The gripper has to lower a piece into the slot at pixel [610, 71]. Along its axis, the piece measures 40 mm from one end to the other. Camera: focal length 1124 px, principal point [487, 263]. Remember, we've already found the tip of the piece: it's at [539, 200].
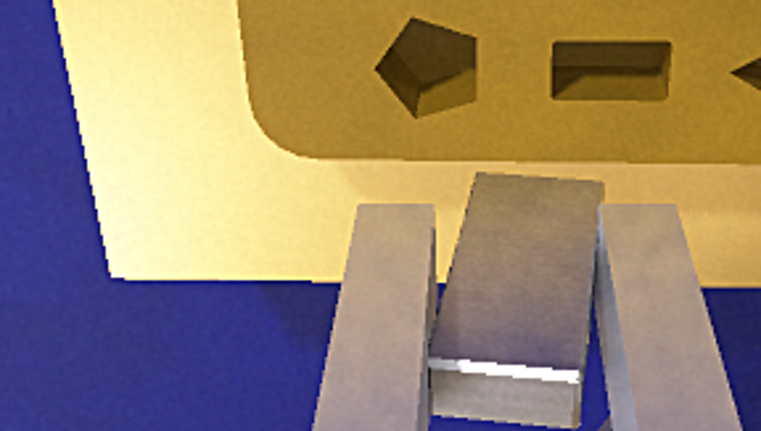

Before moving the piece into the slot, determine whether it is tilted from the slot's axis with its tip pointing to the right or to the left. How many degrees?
right, 8°

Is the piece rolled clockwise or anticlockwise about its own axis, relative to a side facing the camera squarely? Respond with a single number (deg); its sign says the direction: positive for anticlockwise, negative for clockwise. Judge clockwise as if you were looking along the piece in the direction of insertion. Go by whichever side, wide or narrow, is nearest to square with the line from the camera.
8

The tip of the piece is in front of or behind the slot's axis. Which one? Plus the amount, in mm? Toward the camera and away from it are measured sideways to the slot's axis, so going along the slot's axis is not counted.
behind, 6 mm

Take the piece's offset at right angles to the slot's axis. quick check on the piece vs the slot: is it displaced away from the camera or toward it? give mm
away from the camera, 6 mm

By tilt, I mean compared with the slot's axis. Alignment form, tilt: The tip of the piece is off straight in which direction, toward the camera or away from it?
The tip is off straight by 6° toward the camera.

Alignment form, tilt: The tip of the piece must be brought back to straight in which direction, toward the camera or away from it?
The tip must be brought back 6° away from the camera.

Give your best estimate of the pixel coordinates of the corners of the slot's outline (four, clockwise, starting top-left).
[552, 40], [672, 41], [667, 101], [550, 100]

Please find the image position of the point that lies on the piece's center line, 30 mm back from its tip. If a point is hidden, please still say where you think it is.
[512, 340]

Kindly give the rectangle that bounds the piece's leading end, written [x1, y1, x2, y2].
[480, 172, 600, 227]

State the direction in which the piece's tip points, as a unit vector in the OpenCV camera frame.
[0.15, -0.62, 0.77]

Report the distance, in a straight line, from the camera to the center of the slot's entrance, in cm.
18.6 cm

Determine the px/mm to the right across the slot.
6.2

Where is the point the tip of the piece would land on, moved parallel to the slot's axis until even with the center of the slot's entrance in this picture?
[537, 114]
